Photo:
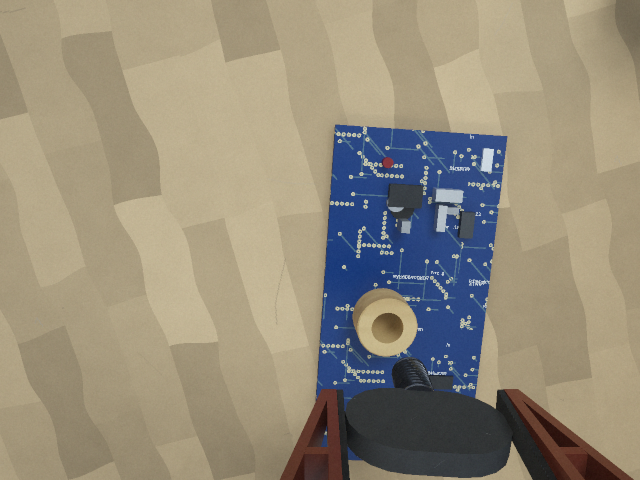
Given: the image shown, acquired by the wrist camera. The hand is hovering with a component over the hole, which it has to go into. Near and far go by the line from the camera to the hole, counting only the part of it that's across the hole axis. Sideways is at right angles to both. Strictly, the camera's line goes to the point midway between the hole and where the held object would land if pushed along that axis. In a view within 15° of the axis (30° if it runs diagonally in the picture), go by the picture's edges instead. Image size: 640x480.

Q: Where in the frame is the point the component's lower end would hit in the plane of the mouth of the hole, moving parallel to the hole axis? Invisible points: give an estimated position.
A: [392, 341]
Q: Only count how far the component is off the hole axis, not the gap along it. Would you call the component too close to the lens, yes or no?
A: No
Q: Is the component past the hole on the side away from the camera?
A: Yes
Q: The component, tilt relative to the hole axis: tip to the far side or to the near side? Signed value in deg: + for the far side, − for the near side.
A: -1
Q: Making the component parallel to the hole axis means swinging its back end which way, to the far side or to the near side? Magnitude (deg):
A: Near side, 1 deg
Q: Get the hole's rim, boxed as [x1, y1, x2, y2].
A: [371, 312, 403, 343]
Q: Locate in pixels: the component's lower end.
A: [408, 372]
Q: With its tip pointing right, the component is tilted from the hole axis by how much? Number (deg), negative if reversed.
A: 5
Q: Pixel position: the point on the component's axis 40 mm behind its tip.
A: [435, 458]
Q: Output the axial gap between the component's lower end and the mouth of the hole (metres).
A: 0.024 m
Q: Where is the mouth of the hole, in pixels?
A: [387, 328]
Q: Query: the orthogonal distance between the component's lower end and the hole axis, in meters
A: 0.005 m
